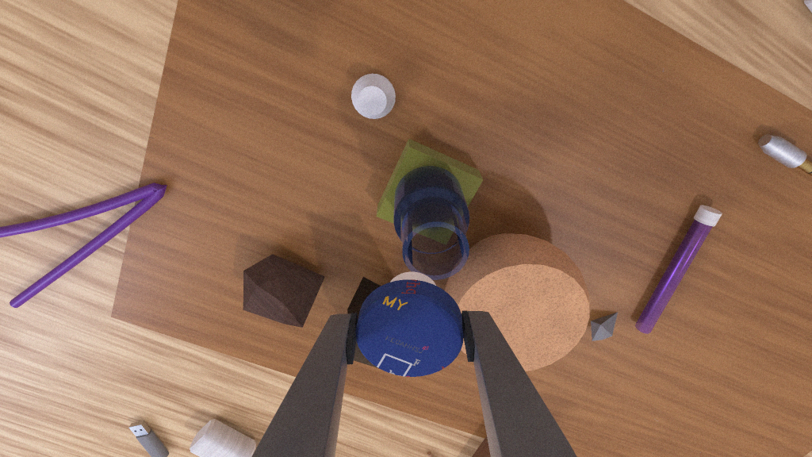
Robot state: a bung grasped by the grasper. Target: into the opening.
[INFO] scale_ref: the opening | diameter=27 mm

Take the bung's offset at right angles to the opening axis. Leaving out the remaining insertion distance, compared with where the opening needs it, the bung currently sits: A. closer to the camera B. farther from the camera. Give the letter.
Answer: A
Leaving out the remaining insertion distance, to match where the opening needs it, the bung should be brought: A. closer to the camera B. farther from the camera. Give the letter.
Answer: B
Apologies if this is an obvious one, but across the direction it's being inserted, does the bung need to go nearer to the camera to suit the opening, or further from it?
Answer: further
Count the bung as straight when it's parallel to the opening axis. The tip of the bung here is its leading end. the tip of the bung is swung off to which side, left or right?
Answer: right
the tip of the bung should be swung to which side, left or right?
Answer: left
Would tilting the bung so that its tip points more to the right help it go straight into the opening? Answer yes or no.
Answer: no
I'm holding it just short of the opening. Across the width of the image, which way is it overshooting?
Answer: To the left.
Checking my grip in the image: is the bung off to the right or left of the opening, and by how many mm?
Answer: Left, 11.4 mm
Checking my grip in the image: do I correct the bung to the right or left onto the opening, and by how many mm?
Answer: Right, 11.4 mm
